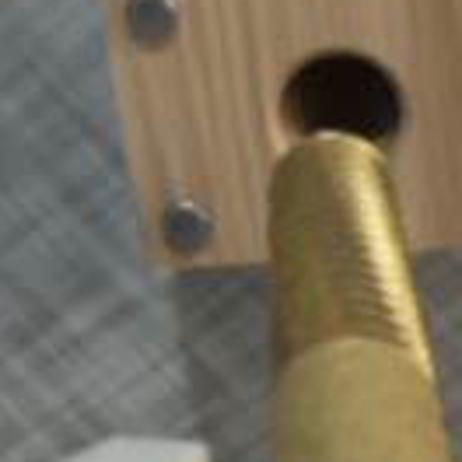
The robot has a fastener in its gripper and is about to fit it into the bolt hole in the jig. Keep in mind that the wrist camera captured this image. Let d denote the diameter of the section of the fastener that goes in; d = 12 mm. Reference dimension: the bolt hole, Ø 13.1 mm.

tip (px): (330, 186)
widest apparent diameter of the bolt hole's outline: 126 px
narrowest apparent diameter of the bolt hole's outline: 119 px
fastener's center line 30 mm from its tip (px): (350, 383)
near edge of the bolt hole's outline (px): (352, 58)
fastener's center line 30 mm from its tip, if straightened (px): (296, 336)
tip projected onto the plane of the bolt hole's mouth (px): (339, 143)
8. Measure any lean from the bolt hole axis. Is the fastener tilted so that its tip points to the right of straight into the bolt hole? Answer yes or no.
no
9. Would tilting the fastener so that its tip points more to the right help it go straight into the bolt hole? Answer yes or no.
yes
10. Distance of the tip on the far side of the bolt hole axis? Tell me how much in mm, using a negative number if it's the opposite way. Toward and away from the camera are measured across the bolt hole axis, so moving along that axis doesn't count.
+2.7
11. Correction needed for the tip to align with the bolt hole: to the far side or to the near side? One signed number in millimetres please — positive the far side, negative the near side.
-2.7
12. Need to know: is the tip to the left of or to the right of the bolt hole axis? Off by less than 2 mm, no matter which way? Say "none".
none
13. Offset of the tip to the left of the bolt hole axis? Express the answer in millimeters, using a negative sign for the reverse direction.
-0.8
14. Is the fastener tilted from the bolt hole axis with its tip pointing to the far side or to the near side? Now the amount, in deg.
near side, 6 deg
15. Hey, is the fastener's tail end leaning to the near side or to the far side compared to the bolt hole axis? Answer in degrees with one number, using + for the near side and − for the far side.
-6
